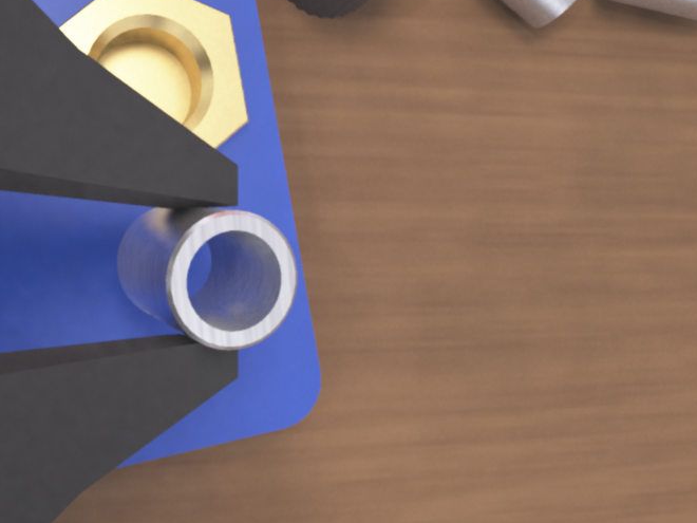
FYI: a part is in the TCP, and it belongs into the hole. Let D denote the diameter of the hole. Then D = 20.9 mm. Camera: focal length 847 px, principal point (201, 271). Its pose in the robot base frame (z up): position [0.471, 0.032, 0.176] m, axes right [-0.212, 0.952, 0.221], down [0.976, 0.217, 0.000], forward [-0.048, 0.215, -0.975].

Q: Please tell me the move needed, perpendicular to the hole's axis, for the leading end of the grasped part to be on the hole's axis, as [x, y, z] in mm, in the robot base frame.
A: [-33.2, -9.1, 0.0]
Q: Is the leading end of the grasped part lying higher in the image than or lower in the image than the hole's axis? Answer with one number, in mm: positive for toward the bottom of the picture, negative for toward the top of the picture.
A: +34.4
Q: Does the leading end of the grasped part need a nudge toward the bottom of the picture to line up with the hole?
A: no
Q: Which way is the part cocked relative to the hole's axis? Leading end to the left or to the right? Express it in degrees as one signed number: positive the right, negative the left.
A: -6
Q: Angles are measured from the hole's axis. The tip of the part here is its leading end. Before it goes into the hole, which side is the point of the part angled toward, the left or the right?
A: It's angled toward the left.
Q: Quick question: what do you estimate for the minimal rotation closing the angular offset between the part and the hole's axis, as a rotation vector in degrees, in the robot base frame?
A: [7, -4, 0]
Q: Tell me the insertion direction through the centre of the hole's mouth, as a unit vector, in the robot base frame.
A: [0.00, 0.00, -1.00]
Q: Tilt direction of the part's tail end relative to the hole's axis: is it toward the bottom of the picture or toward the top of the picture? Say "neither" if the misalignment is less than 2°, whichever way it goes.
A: down
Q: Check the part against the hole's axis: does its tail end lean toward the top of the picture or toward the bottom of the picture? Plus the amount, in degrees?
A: 6° down
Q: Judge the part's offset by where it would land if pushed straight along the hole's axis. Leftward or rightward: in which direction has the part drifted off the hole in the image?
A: Rightward
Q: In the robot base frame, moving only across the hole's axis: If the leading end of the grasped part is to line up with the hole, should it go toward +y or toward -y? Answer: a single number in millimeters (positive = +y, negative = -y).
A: -9.1
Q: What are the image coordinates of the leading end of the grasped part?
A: (172, 261)
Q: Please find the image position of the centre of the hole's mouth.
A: (150, 79)
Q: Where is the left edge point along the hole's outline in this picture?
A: (94, 77)
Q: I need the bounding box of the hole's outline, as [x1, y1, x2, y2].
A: [94, 24, 203, 135]
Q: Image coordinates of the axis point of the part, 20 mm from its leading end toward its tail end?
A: (210, 273)
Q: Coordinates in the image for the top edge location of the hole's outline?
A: (150, 24)
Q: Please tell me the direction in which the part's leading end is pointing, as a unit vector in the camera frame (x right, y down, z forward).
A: [-0.32, -0.10, 0.94]
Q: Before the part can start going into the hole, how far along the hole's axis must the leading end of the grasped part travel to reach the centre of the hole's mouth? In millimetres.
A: 13.9 mm
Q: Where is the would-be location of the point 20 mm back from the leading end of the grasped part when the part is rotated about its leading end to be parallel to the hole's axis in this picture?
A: (197, 260)
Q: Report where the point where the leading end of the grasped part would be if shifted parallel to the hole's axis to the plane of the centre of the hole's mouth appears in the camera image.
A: (158, 262)
